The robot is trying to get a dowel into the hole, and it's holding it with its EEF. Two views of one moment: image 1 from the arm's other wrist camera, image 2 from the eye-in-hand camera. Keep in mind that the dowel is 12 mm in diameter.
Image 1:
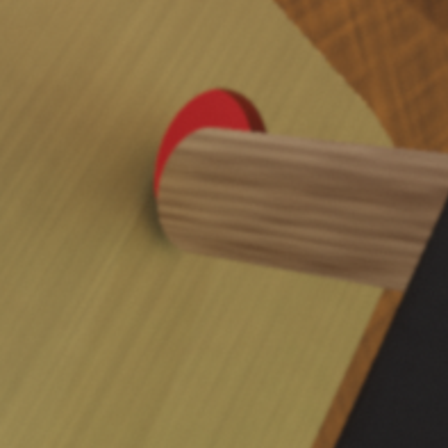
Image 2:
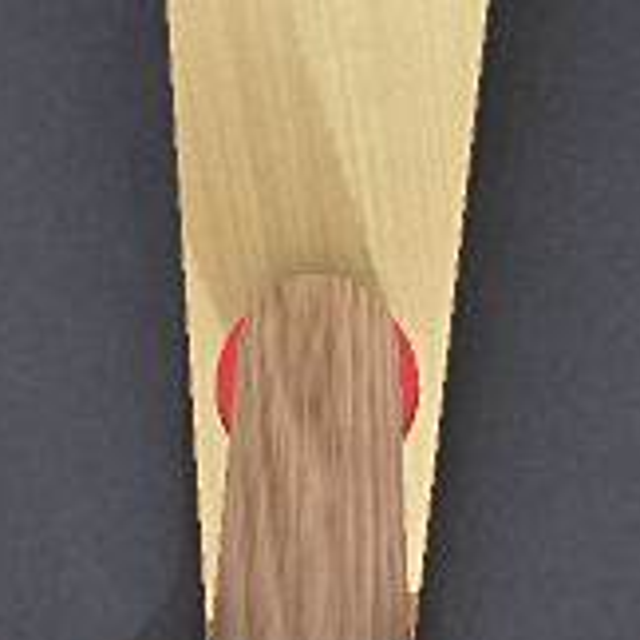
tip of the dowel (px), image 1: (204, 189)
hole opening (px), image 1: (214, 166)
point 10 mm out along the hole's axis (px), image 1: (285, 175)
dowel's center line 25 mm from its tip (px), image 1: (394, 217)
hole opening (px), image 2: (317, 391)
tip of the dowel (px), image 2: (317, 358)
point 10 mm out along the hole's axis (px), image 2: (315, 453)
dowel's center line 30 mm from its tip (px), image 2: (312, 563)
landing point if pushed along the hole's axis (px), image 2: (318, 352)
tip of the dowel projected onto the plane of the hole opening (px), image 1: (197, 188)

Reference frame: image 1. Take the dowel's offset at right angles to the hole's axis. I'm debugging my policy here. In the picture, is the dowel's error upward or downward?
Downward

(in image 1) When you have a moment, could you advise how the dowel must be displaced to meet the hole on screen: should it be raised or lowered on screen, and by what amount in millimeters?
Raised, 2.3 mm

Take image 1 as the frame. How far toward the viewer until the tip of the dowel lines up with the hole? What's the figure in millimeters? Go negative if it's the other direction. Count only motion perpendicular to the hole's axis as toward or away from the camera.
-1.7

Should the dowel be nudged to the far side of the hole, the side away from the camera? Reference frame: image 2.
Yes

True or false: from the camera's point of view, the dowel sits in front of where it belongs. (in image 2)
True
